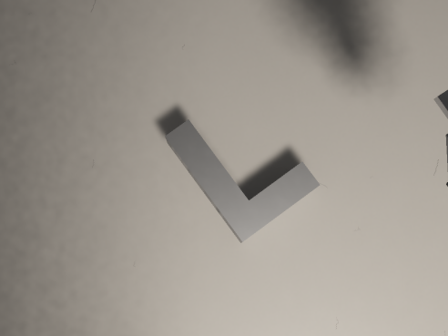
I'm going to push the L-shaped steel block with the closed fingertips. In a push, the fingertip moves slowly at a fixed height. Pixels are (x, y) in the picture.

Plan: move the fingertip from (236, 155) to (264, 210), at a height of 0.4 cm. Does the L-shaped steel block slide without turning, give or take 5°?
No
